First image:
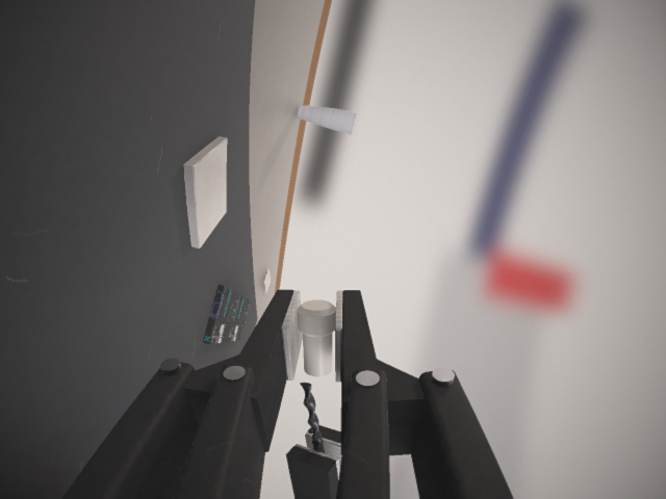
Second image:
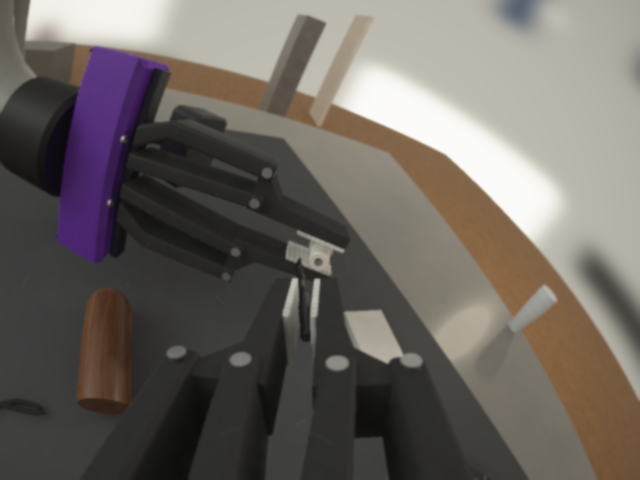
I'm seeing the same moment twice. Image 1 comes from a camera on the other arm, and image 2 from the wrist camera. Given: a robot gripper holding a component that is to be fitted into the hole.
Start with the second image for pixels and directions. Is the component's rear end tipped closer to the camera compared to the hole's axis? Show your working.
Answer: Leading end at (299, 261)
50 mm back along its center line: (305, 326)
If it were straight, that would be at (278, 326)
The difference has a component of 5.5 px closer to the camera
At about 2.43 px/mm, that's 5.5 / 2.43 = 2.3 mm
Its rear end leans asin(2.3 / 50) = 3° that way, so its leading end points farther from the camera
=> Yes
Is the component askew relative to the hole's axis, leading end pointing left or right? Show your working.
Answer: Leading end at (299, 261)
50 mm back along its center line: (305, 326)
If it were straight, that would be at (278, 326)
The difference has a component of 26.4 px right
At about 3.14 px/mm, that's 26.4 / 3.14 = 8.4 mm
Its rear end leans asin(8.4 / 50) = 10° that way, so its leading end points left
=> Left
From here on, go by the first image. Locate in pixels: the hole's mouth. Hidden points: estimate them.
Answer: (318, 370)
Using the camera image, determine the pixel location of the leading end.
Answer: (305, 384)
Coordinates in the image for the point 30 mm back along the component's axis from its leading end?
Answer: (316, 438)
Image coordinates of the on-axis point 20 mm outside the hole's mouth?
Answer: (319, 414)
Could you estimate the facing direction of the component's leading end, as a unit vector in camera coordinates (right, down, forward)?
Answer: [-0.08, -0.95, -0.31]
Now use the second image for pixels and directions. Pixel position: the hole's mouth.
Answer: (318, 262)
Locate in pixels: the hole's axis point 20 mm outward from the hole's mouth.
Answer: (314, 282)
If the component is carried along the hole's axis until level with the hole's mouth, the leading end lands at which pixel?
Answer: (299, 260)
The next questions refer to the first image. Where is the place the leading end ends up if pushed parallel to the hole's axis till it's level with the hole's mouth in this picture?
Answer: (305, 382)
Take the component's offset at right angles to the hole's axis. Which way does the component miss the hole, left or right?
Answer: left
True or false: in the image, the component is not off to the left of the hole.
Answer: False
